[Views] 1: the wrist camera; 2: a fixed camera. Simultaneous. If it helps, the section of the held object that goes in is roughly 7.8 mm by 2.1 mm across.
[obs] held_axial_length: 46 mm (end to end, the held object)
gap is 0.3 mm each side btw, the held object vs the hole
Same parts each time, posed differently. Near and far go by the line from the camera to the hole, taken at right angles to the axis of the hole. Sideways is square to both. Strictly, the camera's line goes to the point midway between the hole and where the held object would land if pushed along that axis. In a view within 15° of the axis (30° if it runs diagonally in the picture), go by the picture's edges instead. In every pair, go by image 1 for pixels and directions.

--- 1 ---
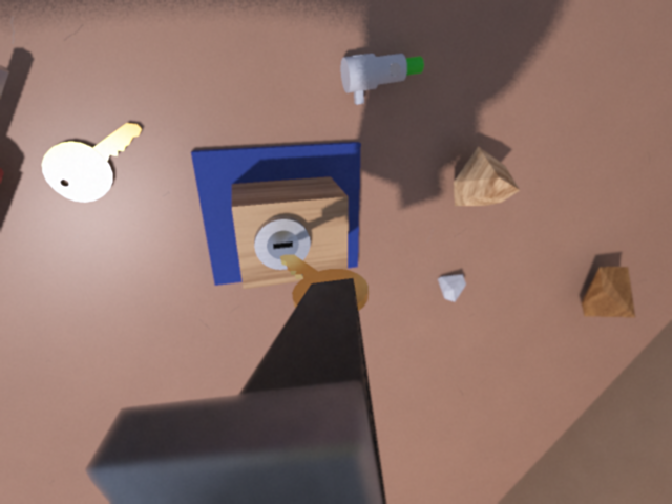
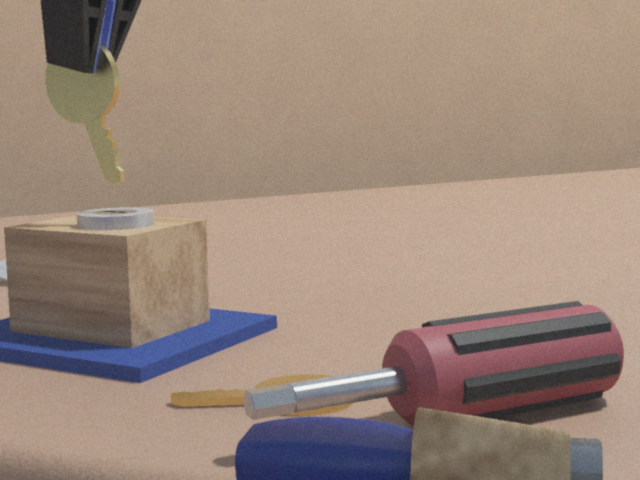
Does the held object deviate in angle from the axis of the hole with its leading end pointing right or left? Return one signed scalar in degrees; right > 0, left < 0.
-22
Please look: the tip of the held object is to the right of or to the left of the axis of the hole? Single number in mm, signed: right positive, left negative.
-1
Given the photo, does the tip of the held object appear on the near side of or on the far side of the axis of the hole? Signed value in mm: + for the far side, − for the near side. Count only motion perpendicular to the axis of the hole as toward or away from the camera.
1
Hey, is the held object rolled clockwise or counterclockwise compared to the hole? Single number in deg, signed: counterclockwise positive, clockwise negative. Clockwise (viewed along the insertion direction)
7
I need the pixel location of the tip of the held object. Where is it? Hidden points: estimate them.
(282, 257)

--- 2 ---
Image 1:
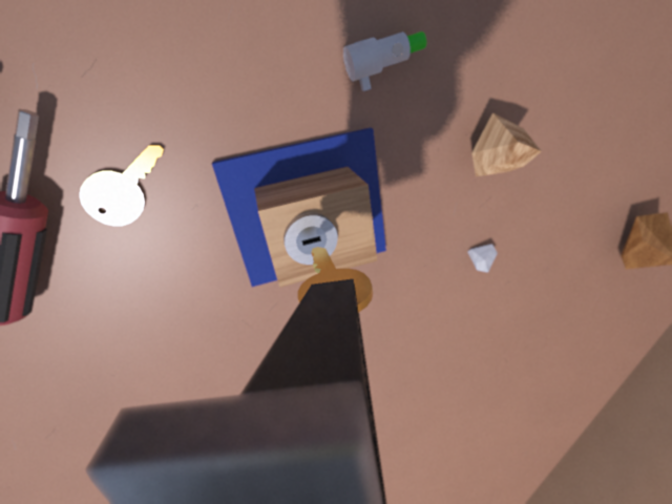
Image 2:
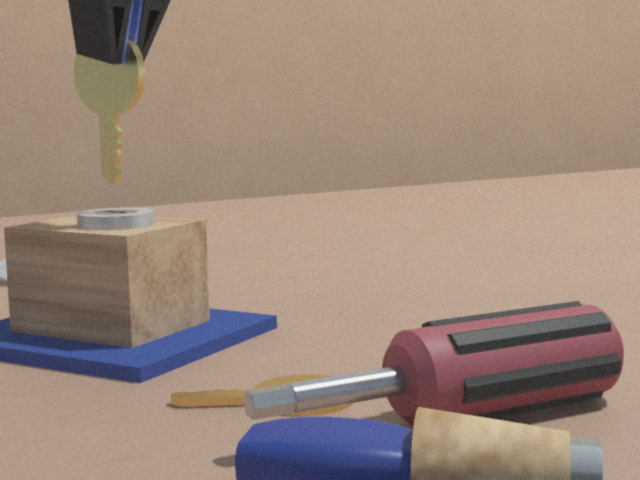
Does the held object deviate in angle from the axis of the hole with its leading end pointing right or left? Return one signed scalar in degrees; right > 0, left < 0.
0
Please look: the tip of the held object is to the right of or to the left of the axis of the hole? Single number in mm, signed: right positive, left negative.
0
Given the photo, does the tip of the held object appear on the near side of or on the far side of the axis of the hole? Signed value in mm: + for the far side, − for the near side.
0
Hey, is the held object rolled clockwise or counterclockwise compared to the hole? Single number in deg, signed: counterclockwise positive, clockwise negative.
0
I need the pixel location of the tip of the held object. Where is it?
(315, 249)

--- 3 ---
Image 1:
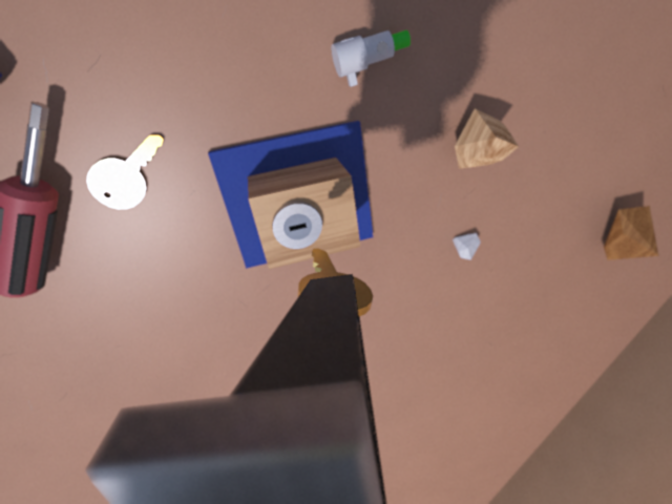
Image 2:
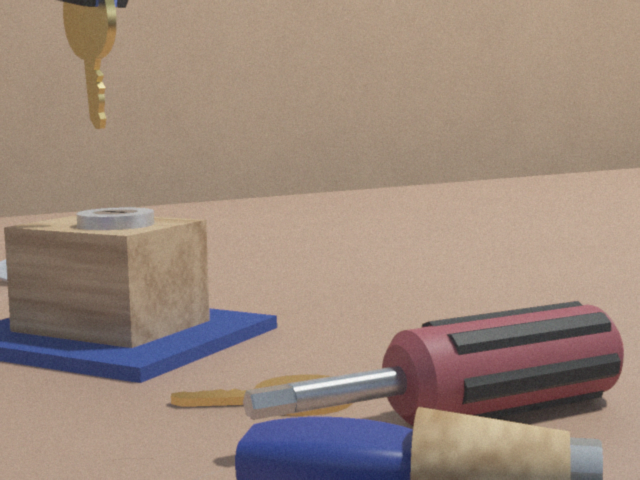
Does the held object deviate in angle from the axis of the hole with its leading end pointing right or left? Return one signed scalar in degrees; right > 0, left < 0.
-2
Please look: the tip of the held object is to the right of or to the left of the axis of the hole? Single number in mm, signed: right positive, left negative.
4
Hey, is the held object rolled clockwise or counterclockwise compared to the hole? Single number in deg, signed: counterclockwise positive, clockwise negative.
-17
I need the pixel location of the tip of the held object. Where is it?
(315, 250)

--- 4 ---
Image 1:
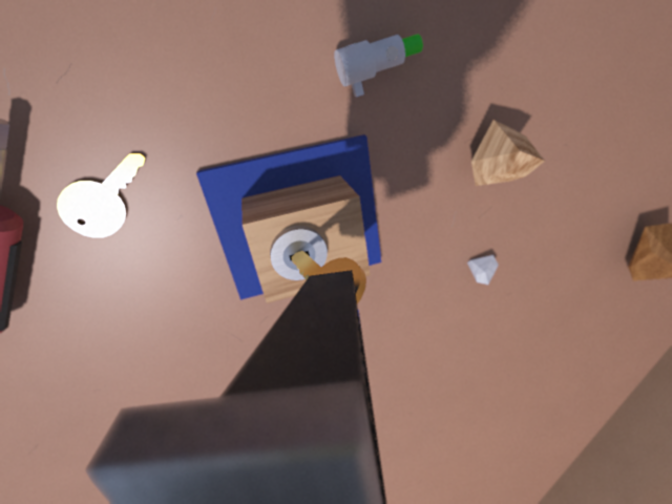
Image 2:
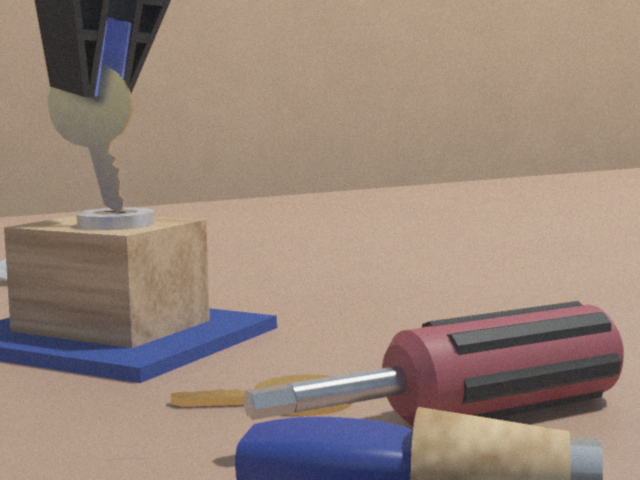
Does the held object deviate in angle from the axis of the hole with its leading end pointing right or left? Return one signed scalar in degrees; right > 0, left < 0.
-15
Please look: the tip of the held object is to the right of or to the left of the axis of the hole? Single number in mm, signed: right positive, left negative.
-2
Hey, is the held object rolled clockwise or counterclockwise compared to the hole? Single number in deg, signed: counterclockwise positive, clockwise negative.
30
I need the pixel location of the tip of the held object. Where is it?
(295, 256)
